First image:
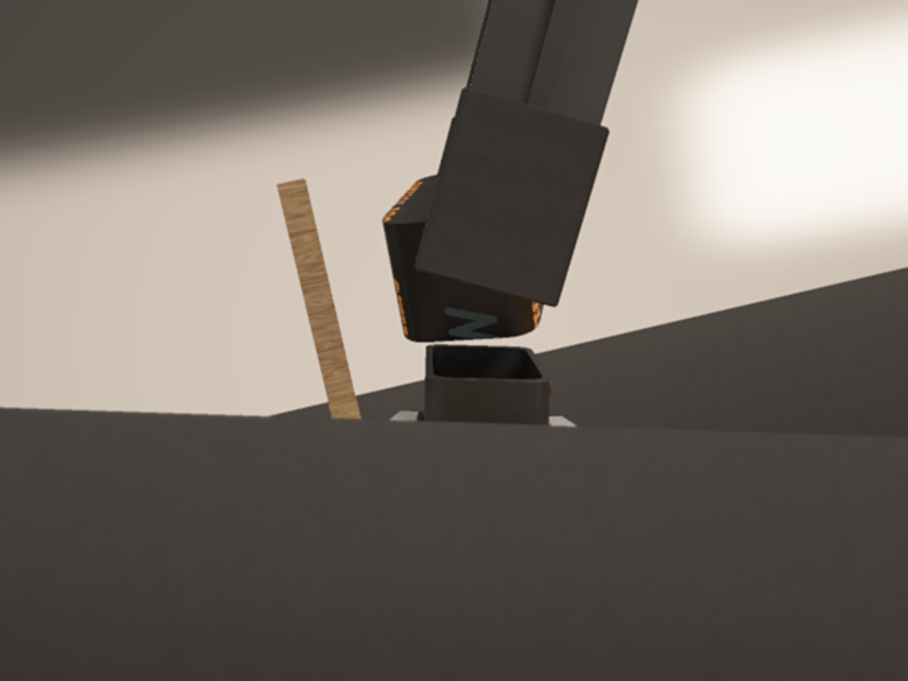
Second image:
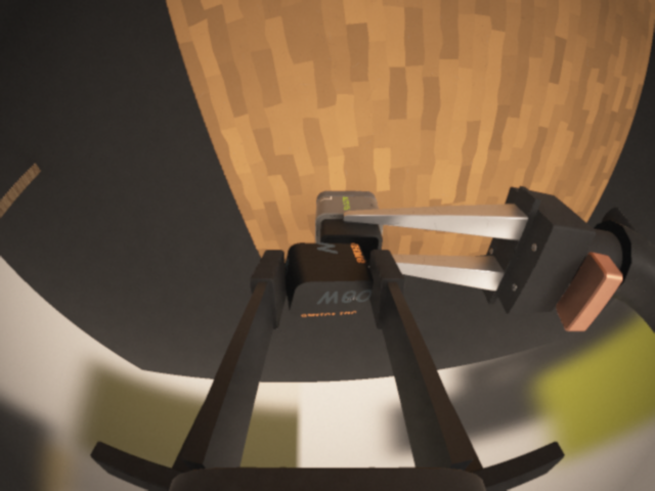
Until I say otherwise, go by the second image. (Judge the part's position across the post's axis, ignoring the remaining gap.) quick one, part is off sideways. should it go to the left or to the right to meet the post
to the right

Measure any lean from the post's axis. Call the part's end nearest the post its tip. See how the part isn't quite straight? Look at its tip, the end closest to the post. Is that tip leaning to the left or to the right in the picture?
Left

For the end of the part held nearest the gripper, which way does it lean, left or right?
right

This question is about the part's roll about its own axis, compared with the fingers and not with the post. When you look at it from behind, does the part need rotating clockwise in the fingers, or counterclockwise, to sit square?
counterclockwise

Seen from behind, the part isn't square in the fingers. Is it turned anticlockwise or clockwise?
clockwise

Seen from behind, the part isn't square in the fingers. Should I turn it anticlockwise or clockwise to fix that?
anticlockwise

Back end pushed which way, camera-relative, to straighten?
Toward the camera.

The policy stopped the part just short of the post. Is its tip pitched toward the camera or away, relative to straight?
Its tip is pitched toward the camera.

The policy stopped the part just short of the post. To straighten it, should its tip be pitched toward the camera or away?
Its tip should be pitched away from the camera.

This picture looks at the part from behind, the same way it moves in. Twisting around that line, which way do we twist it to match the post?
Counterclockwise.

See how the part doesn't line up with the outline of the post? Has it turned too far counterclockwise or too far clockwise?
clockwise

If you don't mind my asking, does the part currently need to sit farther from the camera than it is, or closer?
farther

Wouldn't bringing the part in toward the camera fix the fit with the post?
No

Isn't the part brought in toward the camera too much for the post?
Yes
